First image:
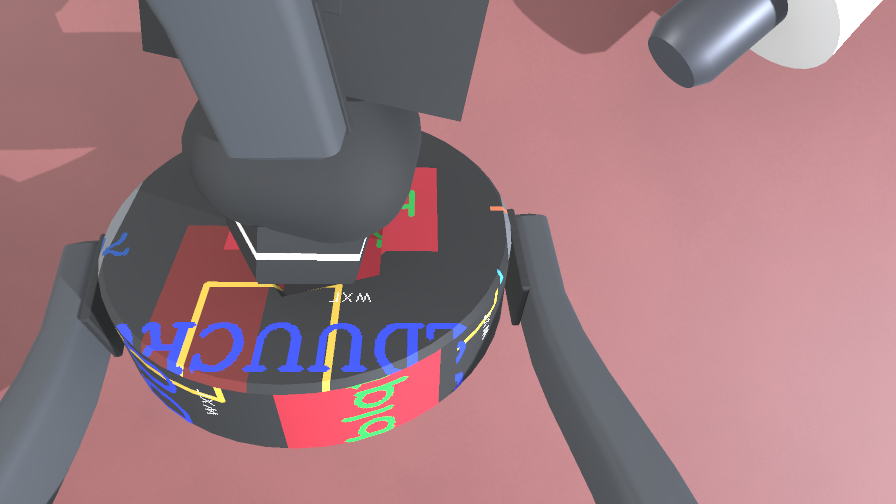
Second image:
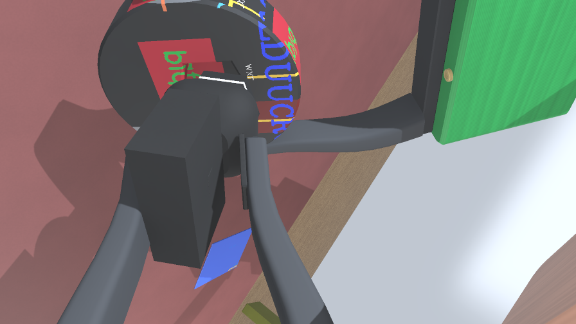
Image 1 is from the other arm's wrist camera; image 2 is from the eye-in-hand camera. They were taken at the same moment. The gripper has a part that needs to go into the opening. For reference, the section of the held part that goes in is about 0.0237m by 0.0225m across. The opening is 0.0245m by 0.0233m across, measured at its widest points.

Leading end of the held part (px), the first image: [302, 245]
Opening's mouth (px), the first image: [320, 238]
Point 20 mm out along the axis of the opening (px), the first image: [306, 140]
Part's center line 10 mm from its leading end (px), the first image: [306, 193]
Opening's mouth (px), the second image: [214, 88]
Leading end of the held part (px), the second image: [227, 97]
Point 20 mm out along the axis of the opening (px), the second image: [206, 129]
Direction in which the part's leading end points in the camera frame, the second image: [0.15, -0.64, 0.75]
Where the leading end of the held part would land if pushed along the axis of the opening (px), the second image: [228, 92]
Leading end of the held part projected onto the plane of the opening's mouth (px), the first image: [304, 257]
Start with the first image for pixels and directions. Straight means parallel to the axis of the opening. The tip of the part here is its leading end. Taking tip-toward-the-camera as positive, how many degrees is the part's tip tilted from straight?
5.4 degrees
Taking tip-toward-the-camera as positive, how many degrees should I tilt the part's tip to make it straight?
-5.4 degrees
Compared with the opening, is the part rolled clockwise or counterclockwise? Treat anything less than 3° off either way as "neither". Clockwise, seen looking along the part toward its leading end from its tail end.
Clockwise
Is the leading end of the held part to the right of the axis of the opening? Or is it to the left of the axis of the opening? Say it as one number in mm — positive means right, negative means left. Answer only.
-3
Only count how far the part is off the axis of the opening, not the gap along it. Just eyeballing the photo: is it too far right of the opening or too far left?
It's too far left.
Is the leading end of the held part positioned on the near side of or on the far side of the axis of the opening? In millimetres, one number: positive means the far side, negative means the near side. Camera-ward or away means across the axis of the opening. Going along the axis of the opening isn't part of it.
-4
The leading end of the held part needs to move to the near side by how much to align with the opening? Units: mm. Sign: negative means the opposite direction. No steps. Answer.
-4
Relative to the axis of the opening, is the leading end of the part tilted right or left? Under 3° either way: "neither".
Left
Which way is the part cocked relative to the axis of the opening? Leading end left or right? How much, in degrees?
11.3° left
